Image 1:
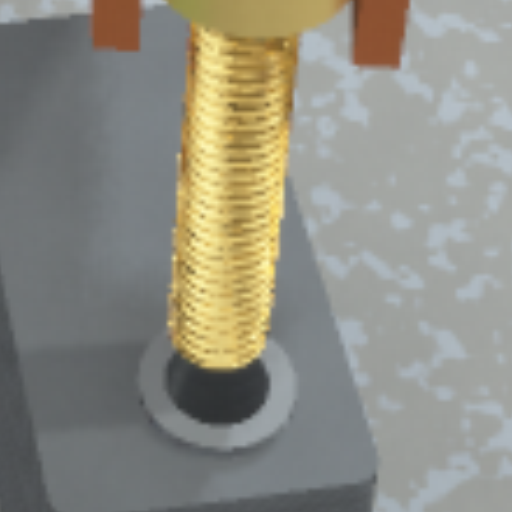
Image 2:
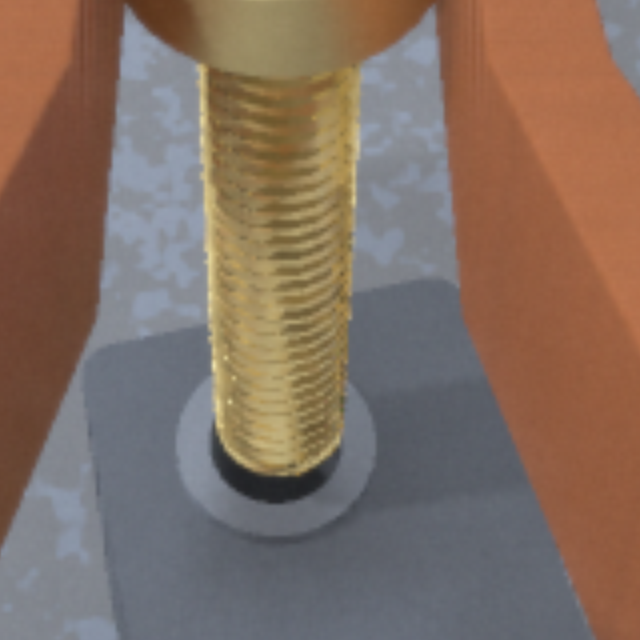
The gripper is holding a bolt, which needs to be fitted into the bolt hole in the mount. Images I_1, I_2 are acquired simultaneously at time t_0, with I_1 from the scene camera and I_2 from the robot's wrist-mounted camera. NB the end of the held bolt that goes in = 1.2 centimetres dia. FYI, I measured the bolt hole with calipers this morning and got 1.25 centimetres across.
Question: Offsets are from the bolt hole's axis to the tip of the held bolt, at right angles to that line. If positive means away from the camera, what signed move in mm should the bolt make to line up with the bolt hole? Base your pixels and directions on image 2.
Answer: +2 mm
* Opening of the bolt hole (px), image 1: [217, 381]
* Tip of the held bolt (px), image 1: [217, 331]
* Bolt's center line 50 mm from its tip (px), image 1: [244, 38]
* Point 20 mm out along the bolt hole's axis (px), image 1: [227, 272]
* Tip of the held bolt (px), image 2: [279, 419]
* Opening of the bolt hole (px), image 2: [276, 441]
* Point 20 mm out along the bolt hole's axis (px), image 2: [275, 323]
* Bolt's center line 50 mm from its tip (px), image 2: [279, 63]
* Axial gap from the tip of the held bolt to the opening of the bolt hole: 7 mm
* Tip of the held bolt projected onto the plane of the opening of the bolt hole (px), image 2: [279, 458]
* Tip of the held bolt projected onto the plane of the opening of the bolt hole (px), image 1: [214, 368]
